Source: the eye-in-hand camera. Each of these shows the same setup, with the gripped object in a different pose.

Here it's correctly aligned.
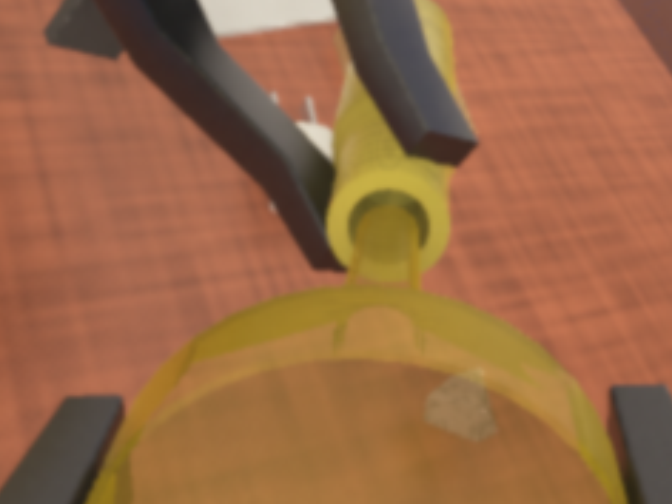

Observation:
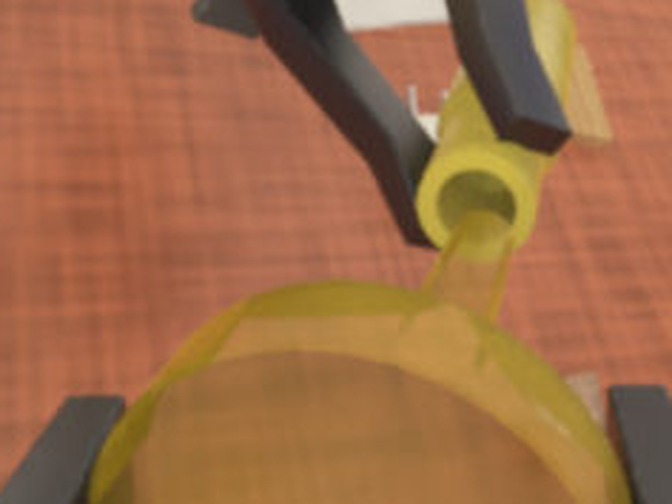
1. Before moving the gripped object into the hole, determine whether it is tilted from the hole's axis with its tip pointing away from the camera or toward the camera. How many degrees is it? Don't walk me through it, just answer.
1° toward
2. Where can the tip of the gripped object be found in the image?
[483, 238]

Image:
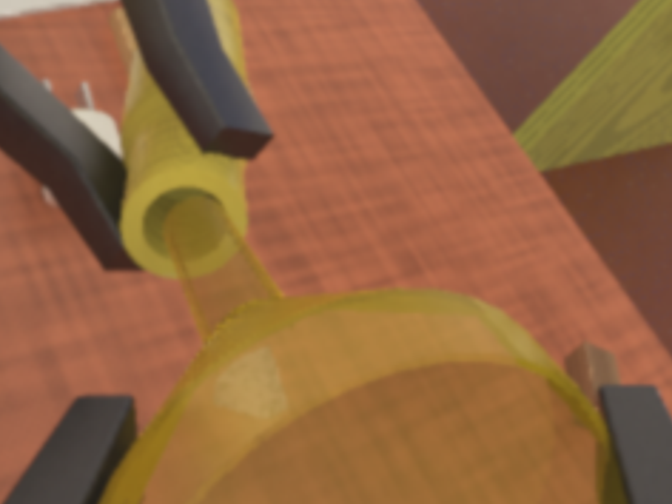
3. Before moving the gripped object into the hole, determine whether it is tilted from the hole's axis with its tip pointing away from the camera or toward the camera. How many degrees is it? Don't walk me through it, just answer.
1° toward
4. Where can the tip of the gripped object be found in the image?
[194, 225]

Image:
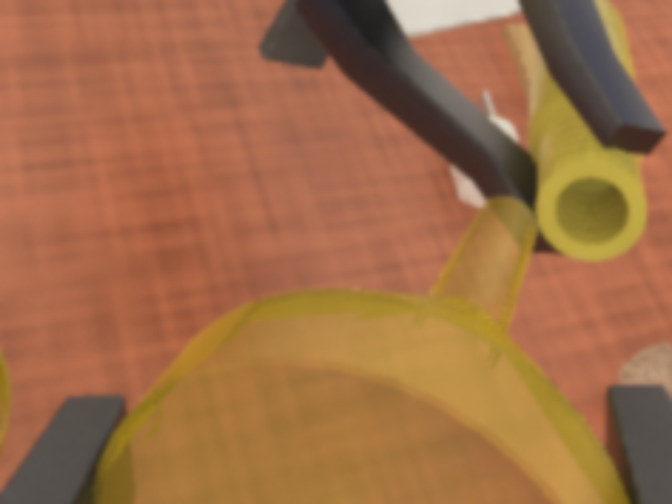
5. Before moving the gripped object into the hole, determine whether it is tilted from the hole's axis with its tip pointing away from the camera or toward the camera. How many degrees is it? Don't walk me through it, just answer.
1° toward
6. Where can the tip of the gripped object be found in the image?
[506, 224]

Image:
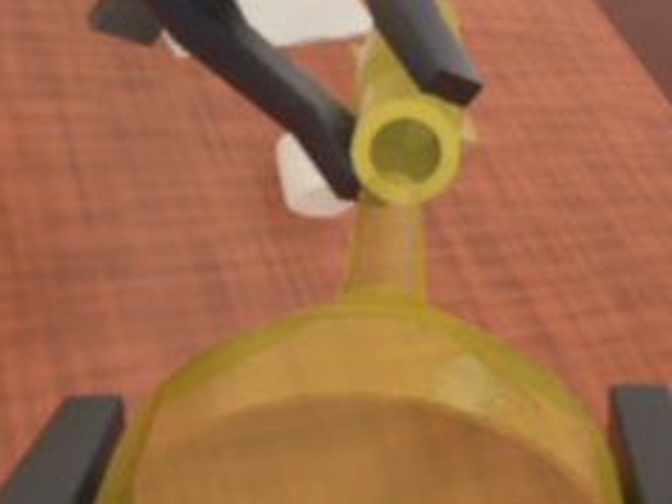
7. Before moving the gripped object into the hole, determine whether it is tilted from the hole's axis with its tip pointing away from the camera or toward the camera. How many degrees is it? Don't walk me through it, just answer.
10° toward
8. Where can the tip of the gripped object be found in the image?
[390, 198]
